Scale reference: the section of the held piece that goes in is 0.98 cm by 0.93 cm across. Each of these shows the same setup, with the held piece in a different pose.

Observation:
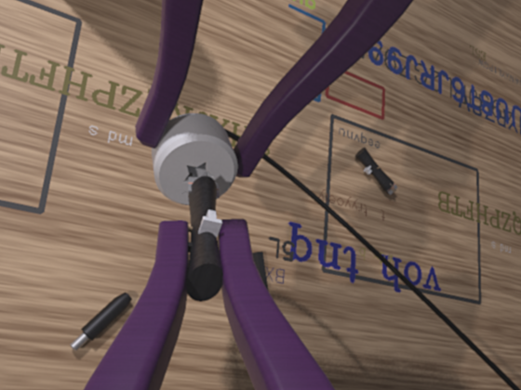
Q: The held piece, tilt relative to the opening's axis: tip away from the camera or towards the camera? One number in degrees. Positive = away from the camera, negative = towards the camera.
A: 7
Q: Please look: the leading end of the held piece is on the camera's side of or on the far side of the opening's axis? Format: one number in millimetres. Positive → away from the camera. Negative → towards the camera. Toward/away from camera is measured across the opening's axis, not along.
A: -3

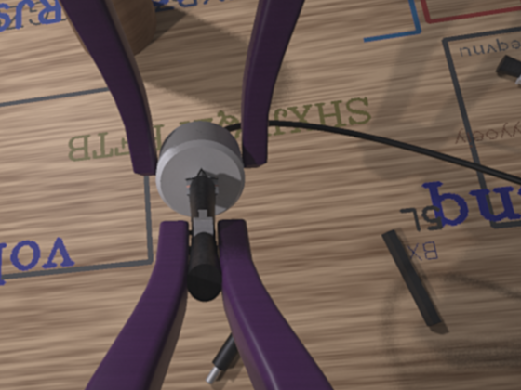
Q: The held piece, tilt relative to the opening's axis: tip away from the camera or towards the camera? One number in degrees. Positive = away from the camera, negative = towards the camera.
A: 0
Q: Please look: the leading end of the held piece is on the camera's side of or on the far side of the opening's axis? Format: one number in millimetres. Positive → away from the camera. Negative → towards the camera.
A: 0

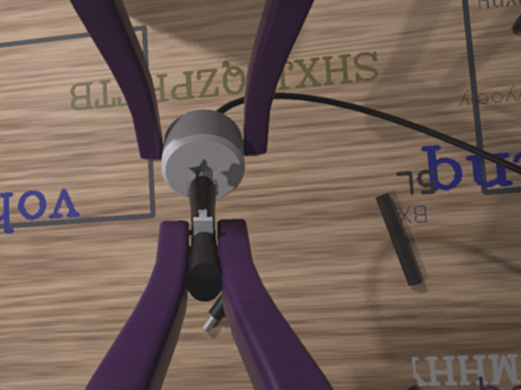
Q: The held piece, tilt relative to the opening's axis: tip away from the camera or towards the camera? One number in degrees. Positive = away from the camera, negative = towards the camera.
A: 10
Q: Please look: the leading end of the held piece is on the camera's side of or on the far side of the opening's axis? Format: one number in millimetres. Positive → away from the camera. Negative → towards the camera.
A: -3
